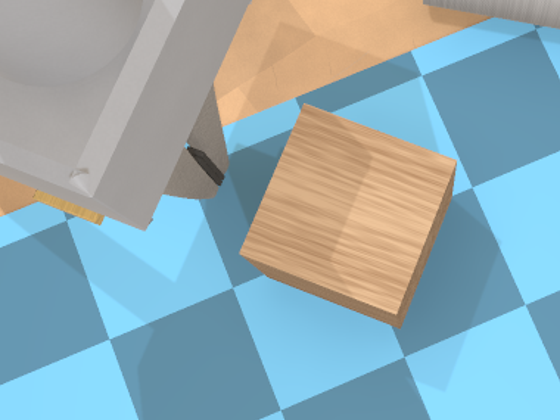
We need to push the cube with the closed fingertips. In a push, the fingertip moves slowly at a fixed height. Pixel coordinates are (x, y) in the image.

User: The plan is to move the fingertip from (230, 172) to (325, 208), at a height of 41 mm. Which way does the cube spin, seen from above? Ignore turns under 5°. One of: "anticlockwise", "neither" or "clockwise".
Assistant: neither

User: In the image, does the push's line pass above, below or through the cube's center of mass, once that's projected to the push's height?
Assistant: Through it

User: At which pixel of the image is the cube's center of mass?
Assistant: (355, 223)

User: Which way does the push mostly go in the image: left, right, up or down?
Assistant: right
